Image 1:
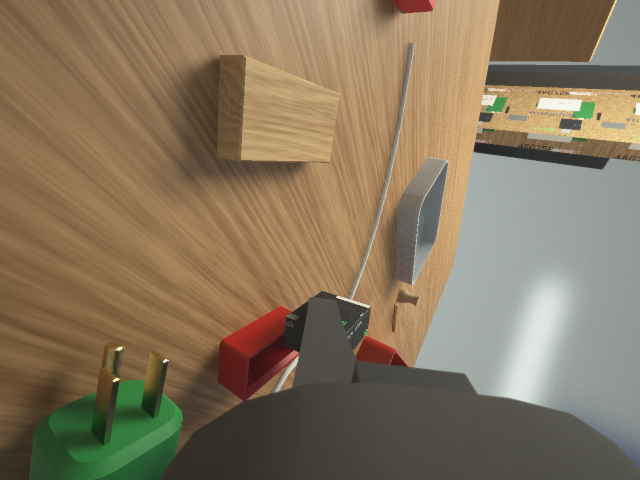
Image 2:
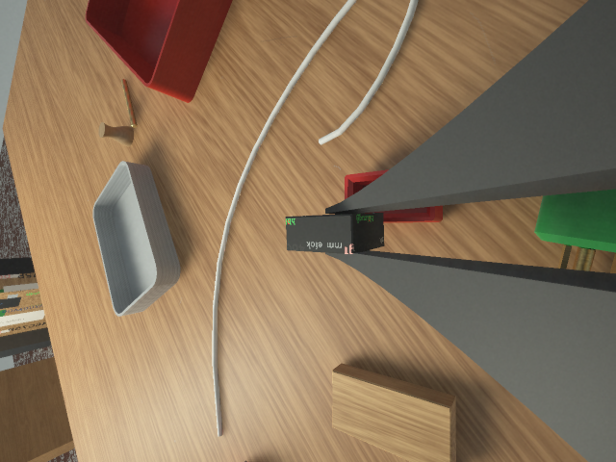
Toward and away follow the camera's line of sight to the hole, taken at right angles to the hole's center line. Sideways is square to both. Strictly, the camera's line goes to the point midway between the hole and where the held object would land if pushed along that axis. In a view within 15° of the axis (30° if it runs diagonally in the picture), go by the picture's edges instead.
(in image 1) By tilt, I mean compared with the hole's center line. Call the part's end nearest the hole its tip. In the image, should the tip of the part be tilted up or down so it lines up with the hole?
up

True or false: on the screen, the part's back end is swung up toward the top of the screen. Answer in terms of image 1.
True

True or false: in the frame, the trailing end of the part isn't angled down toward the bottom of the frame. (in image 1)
True

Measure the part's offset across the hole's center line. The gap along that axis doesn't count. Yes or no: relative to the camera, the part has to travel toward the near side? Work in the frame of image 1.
Yes

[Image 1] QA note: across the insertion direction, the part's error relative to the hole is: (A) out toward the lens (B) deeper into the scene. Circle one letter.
B

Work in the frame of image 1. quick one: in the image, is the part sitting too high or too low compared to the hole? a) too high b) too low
a

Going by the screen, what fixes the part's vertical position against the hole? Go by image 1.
Bring it lower

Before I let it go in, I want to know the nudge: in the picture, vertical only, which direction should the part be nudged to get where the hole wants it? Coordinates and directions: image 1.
Down
